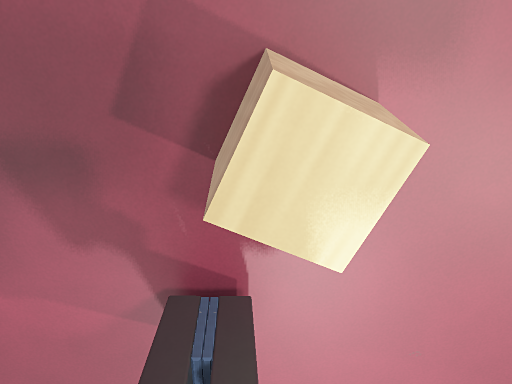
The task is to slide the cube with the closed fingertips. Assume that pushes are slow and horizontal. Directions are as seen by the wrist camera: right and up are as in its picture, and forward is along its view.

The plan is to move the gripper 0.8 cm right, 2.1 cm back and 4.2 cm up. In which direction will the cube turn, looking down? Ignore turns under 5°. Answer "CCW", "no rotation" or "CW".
CW

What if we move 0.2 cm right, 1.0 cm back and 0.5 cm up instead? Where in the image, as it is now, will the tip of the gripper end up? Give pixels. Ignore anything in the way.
[213, 316]

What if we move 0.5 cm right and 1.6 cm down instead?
[230, 380]

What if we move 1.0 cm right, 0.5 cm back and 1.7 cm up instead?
[246, 261]
